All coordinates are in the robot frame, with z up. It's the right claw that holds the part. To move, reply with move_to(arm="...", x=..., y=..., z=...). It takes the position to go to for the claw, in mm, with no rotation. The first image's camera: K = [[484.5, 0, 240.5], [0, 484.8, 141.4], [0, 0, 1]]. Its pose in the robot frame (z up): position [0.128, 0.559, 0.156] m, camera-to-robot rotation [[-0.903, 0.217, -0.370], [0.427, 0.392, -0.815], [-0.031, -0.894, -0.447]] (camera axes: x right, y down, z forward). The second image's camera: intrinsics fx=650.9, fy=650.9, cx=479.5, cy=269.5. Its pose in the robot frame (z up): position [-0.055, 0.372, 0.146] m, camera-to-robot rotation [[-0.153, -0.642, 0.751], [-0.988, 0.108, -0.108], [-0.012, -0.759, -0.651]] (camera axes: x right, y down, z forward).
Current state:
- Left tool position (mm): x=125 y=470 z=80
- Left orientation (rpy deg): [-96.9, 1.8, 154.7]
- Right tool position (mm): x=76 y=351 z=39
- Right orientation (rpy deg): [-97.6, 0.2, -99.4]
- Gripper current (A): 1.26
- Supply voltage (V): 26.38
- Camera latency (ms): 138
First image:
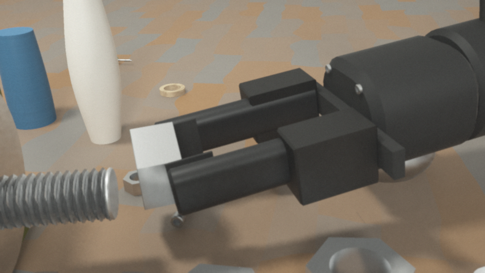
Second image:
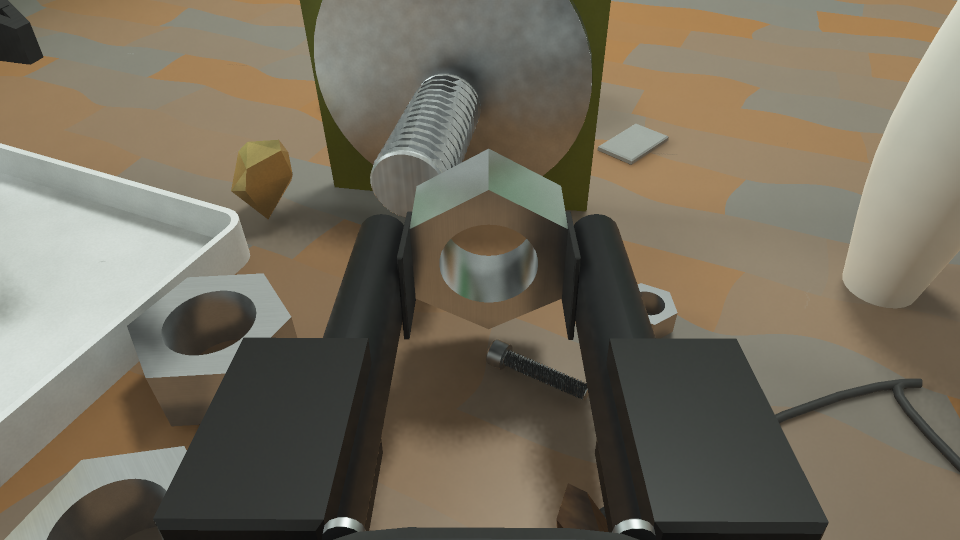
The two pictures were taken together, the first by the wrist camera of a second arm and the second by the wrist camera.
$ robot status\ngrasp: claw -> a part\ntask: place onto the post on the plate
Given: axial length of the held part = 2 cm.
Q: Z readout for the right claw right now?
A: 39
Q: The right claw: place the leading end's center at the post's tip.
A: move_to(arm="right", x=91, y=372, z=42)
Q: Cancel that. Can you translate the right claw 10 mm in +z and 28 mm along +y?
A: move_to(arm="right", x=76, y=379, z=49)
